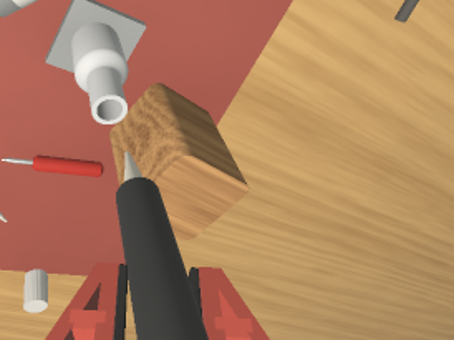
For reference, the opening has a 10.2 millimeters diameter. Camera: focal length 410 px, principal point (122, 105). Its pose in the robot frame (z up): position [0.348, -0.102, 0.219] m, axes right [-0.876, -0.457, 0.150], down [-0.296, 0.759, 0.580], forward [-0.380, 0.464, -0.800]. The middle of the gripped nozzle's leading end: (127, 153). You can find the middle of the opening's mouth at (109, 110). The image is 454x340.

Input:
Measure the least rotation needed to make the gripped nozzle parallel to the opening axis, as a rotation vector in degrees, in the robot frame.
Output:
[-11, -9, 0]

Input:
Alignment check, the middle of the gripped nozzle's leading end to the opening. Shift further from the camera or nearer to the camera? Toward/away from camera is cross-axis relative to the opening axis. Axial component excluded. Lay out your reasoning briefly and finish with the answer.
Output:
Tip at (127, 153), opening at (109, 110)
Gap along the axis ≈ 40.9 mm
Pushed straight in, it lands at (109, 77)
Its miss has a component of 31.7 px nearer to the camera
Scale that way ≈ 2.19 px/mm
Offset = 31.7 / 2.19 = 14.5 mm
So: Further

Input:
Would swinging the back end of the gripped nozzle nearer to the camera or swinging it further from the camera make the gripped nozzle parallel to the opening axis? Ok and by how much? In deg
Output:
Further, 14 degrees

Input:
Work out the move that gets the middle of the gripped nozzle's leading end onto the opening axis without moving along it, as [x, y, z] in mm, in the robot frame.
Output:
[-6.7, 13.1, 0.0]

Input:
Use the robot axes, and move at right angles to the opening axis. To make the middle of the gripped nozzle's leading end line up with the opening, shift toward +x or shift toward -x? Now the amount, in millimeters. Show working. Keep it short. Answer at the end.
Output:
Move to the right ≈ -2.6 mm, along [-0.80, -0.60, 0.00]
Move further from the camera ≈ 14.5 mm, along [-0.60, 0.80, 0.00]
x: -2.6 × -0.8 + 14.5 × -0.6 = -6.6 mm
So: -x, 6.6 mm

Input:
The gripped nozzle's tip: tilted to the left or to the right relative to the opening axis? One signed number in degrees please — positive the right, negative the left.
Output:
0

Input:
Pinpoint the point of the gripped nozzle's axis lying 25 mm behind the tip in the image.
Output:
(140, 205)

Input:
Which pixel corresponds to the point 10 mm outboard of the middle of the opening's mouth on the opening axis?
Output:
(113, 126)

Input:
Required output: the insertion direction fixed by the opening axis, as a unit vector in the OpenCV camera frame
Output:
[-0.15, -0.58, 0.80]

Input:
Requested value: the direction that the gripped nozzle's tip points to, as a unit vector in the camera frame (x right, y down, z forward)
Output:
[-0.10, -0.37, 0.92]
